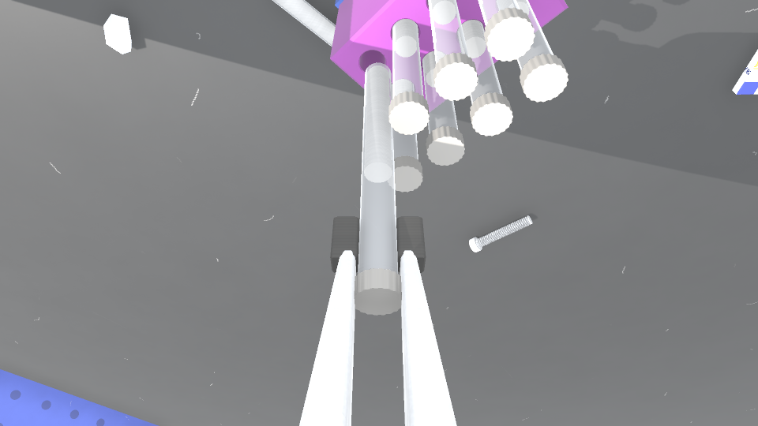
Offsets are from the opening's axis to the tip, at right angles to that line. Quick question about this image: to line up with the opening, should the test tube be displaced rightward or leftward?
It should be displaced leftward.
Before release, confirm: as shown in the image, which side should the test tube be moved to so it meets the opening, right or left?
Left
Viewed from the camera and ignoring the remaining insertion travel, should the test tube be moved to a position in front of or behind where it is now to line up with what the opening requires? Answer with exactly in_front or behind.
behind
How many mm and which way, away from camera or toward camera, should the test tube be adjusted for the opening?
4.4 mm away from the camera.
